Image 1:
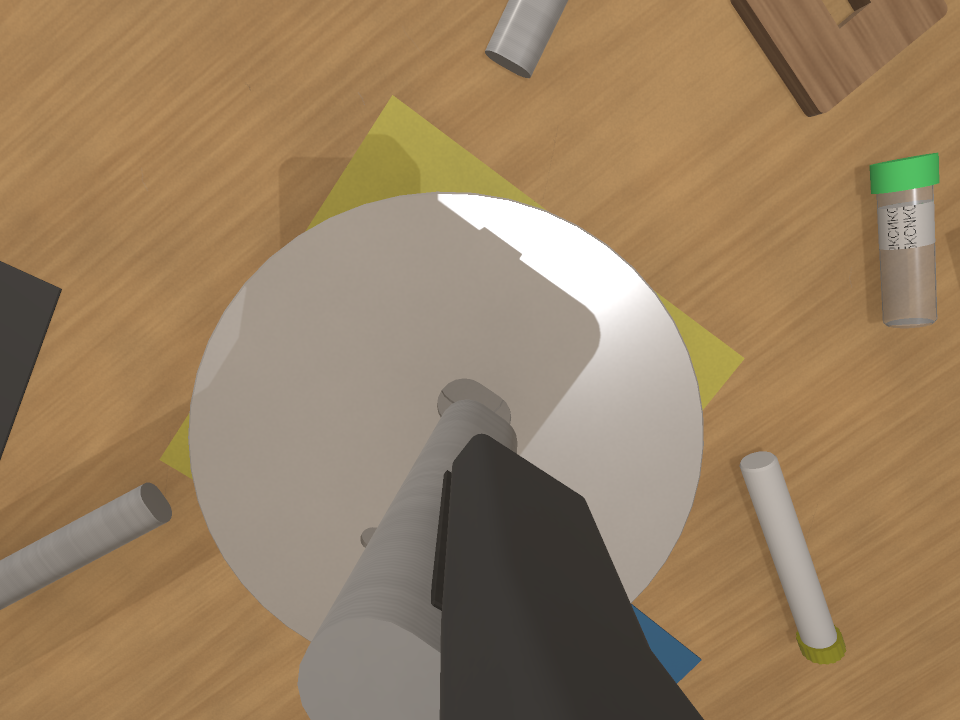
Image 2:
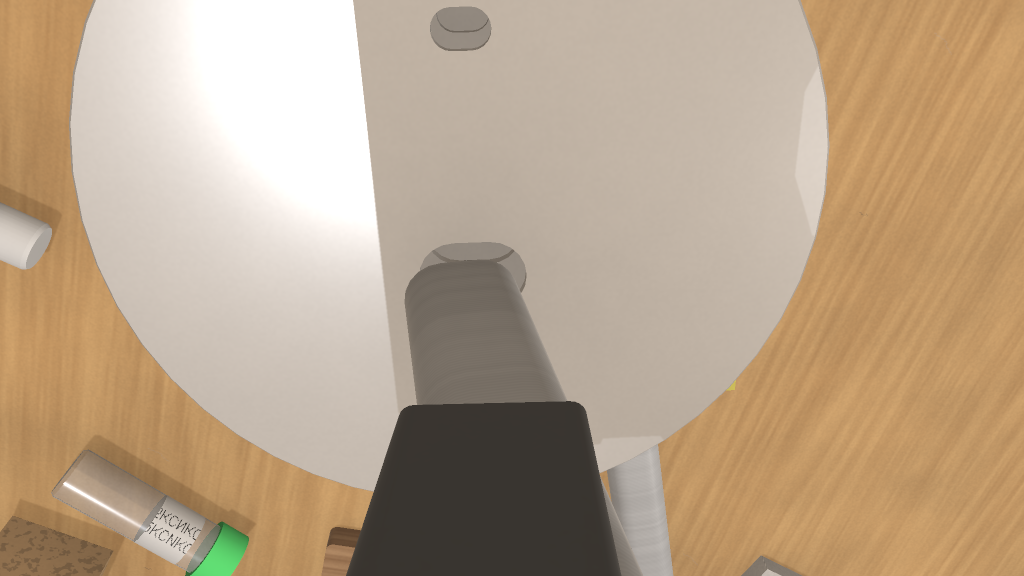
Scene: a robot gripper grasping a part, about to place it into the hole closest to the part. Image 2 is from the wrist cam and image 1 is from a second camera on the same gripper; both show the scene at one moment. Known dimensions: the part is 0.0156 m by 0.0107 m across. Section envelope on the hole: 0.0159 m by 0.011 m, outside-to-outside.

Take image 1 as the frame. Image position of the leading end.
(478, 434)
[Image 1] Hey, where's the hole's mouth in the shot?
(474, 411)
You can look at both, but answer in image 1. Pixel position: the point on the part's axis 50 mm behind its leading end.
(442, 558)
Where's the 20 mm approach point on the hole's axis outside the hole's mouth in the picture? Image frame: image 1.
(477, 446)
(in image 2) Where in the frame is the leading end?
(461, 297)
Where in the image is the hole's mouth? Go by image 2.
(472, 277)
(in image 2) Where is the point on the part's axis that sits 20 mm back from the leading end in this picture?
(481, 370)
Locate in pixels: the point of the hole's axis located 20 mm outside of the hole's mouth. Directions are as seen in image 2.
(472, 342)
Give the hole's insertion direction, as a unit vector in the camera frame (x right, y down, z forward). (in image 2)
[-0.04, -0.43, 0.90]
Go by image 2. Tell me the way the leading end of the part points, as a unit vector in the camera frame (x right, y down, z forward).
[-0.17, -0.41, 0.89]
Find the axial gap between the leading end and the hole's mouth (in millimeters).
9.0 mm
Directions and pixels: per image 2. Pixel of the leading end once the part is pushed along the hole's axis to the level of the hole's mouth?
(462, 270)
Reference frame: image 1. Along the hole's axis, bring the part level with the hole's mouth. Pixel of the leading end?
(476, 419)
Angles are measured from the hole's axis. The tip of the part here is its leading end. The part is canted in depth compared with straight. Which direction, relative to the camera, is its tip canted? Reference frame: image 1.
Away from the camera
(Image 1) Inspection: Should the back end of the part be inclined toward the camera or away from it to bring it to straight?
The back end should be inclined 5° away from the camera.
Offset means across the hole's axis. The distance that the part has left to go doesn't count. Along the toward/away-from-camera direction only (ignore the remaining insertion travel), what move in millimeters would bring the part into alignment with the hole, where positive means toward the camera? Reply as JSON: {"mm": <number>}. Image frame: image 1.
{"mm": 1.8}
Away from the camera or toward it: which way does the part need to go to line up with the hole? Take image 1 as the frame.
toward
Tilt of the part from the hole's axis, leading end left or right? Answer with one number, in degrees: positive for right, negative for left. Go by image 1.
+6
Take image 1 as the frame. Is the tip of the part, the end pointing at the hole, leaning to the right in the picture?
Yes
